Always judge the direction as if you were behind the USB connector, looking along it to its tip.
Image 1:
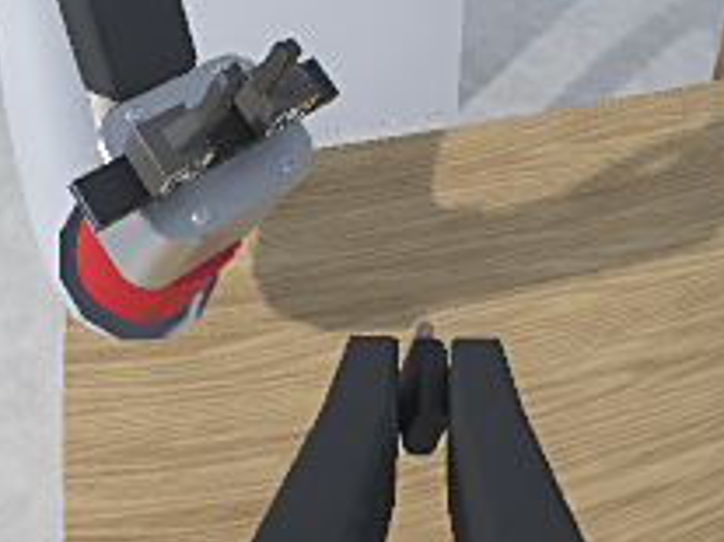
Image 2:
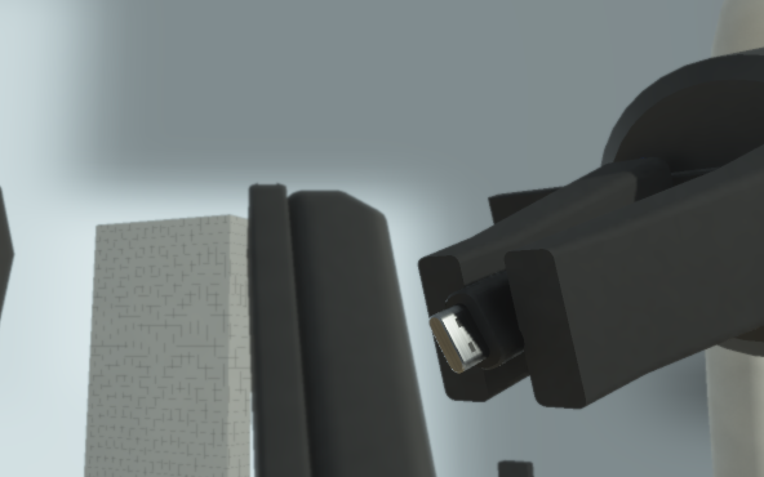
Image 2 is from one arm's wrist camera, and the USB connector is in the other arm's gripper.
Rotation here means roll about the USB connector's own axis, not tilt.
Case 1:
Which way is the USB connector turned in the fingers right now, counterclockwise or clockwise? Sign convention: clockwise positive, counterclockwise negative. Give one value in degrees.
19
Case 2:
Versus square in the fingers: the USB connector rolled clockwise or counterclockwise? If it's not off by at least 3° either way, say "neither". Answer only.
Clockwise
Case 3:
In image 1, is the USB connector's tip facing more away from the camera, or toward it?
Away
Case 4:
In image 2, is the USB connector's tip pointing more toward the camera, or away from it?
Toward
